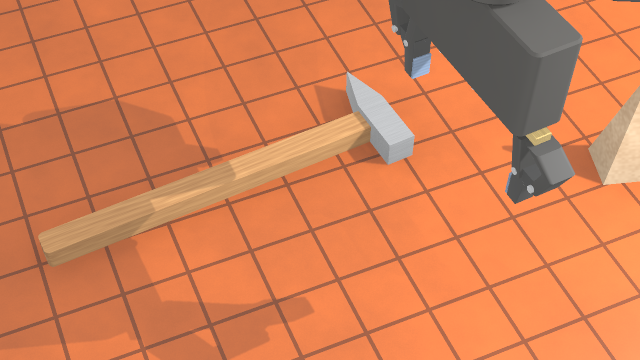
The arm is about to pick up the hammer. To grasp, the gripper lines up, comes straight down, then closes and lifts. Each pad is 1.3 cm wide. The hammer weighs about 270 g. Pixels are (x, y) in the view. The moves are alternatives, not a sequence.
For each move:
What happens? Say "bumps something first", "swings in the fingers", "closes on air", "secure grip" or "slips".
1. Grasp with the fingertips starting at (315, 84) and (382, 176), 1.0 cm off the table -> secure grip
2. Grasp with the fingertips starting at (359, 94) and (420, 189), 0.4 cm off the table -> bumps something first
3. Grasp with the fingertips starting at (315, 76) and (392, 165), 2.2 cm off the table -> closes on air
